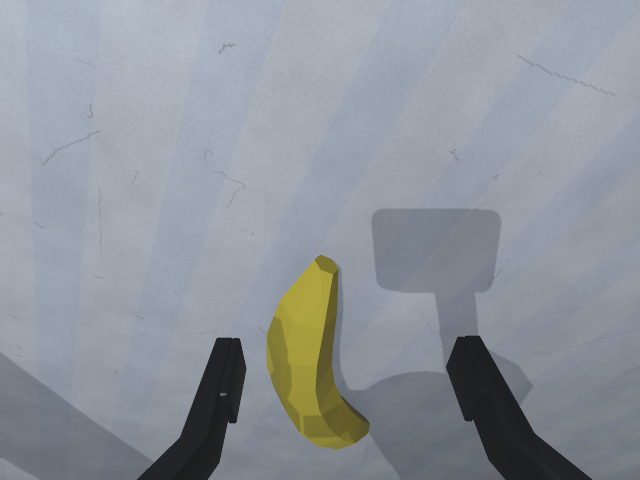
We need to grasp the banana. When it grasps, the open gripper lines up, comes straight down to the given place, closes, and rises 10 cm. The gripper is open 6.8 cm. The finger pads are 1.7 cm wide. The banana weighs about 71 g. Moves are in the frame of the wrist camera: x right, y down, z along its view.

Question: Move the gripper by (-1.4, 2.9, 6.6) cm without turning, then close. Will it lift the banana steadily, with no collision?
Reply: Yes

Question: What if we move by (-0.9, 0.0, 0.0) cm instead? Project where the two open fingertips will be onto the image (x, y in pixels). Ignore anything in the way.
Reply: (217, 353) and (424, 351)

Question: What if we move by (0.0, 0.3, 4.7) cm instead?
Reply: (266, 325) and (411, 324)

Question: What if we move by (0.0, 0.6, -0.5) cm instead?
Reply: (240, 376) and (457, 374)
